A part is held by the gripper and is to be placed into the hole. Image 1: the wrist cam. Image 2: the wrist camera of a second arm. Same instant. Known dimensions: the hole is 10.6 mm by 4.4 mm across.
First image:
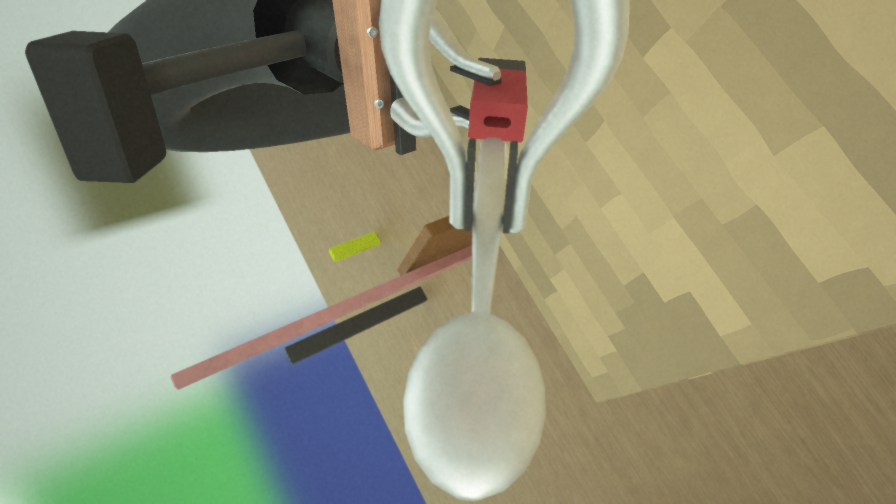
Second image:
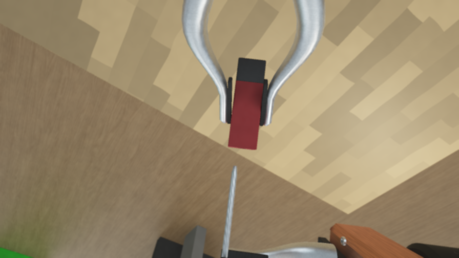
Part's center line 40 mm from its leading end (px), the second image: [226, 239]
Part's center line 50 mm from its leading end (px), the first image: [487, 219]
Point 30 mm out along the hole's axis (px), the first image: [494, 160]
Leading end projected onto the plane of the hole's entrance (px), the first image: [494, 127]
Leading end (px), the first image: [493, 140]

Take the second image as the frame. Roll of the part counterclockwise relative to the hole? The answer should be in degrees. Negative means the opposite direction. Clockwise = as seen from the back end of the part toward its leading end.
1
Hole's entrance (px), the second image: [241, 148]
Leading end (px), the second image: [235, 165]
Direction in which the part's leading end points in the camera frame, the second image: [0.12, -0.99, 0.10]
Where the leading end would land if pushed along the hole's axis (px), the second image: [237, 147]
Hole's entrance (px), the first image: [497, 122]
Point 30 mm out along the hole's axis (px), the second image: [235, 201]
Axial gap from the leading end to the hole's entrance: 10.2 mm

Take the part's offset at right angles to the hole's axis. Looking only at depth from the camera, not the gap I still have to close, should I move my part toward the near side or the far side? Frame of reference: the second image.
Toward the far side.

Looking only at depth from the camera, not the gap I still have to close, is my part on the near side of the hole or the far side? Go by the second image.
It's on the near side.
